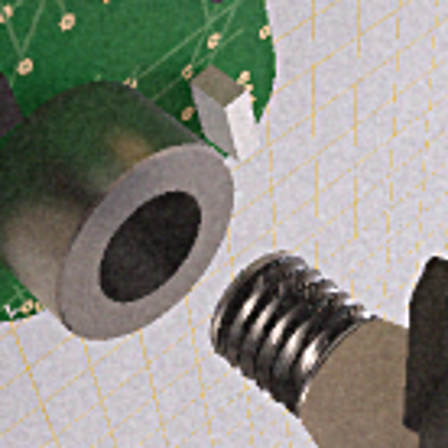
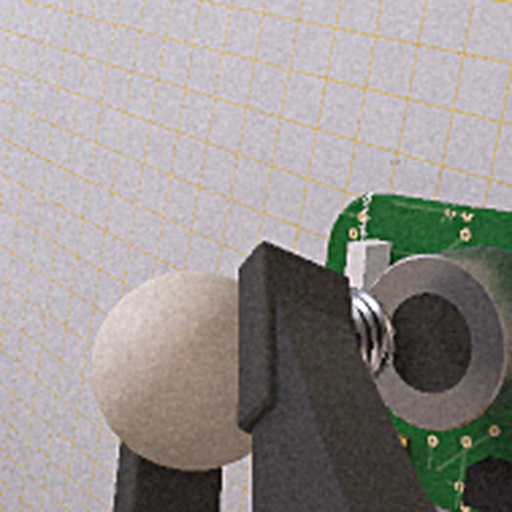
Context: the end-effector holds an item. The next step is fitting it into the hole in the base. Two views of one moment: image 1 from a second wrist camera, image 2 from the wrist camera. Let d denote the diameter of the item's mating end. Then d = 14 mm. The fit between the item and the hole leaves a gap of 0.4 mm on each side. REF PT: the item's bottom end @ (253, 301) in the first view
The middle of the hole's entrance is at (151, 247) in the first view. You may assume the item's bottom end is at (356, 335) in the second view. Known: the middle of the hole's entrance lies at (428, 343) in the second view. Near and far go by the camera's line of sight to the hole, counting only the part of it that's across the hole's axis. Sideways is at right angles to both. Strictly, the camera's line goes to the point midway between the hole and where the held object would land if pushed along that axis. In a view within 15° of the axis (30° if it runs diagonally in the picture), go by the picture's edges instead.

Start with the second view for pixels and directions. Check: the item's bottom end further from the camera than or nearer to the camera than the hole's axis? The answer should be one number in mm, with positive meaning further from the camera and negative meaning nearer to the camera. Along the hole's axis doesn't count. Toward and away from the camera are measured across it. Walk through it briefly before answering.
The second view: leading end at (356, 335), hole at (428, 343)
The first view: leading end at (253, 301), hole at (151, 247)
Let g be the gap along the axis, d the offset away from the second view's camera, and s the offset downward in the second view
s ≈ -3.6 mm
In the second view it looks 9.0 mm out along the axis: 0.59 g + 0.81 d + 0.02 s = 9.0
In the first view it looks 12.1 mm out along the axis: 0.84 g - 0.08 d - 0.54 s = 12.1
Solving: g = 12.3 mm, d = 2.2 mm
Answer: 2.2
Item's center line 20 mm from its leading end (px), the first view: (391, 408)
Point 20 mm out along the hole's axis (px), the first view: (276, 353)
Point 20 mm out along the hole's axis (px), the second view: (338, 367)
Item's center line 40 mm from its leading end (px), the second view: (115, 384)
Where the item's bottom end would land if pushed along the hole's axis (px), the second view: (410, 323)
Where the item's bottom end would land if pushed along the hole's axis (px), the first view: (178, 239)
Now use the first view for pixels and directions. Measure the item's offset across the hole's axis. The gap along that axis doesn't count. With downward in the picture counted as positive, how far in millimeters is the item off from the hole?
-2.7 mm
